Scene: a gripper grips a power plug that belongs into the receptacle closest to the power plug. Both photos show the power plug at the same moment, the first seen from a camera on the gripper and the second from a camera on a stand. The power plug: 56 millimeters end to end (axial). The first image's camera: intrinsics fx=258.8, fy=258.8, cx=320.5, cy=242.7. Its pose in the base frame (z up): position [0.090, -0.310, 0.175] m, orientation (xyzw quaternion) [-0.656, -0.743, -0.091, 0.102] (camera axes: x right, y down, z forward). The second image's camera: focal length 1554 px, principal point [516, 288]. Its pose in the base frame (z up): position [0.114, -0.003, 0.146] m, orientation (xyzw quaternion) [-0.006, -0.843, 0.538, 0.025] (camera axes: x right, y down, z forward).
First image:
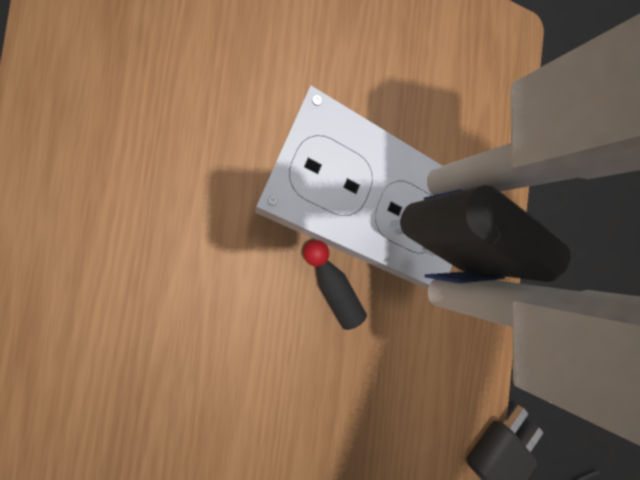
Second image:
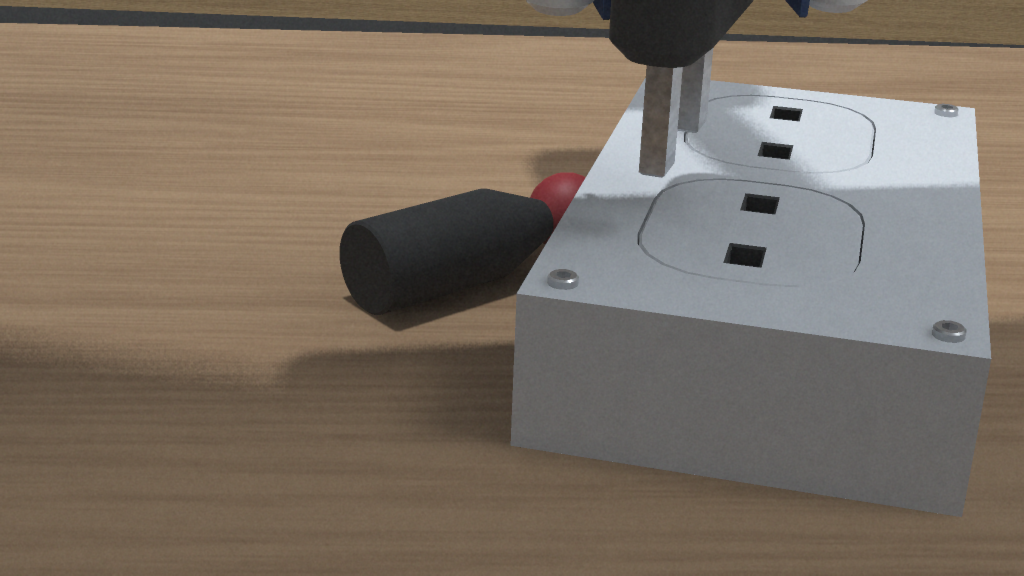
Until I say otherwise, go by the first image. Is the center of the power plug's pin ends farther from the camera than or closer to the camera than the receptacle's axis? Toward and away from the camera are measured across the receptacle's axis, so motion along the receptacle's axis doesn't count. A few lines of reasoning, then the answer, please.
The first image: tip at [410, 238], receptacle at [411, 217]
The second image: tip at [674, 147], receptacle at [753, 228]
Let g be the gap along the axis, d the offset away from the first image's camera, and s the offset downward in the first image
s ≈ 10.9 mm
In the first image it looks -1.5 mm out along the axis: 0.58 g + 0.81 d - 0.05 s = -1.5
In the second image it looks 11.4 mm out along the axis: 0.93 g - 0.34 d - 0.16 s = 11.4
Solving: g = 10.9 mm, d = -9.0 mm
Final answer: Closer
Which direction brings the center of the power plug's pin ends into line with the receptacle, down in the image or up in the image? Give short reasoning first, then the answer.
Tip at [410, 238], receptacle at [411, 217]
Gap along the axis ≈ 10.9 mm
Pushed straight in, it lands at [398, 238]
Its miss has a component of 20.1 px down in the image
Scale that way ≈ 1.85 px/mm
Offset = 20.1 / 1.85 = 10.9 mm
Final answer: Up
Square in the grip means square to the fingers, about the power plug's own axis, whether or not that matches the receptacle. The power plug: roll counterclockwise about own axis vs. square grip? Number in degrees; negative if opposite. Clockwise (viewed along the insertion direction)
-29
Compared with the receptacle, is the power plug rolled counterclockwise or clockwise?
Clockwise
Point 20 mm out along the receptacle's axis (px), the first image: [437, 213]
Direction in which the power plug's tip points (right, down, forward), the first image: [-0.27, 0.00, 0.96]
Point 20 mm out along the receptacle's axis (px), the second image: [766, 106]
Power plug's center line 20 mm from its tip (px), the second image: [684, 23]
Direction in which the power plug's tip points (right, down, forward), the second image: [-0.04, 0.91, 0.42]
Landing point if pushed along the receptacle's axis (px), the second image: [668, 211]
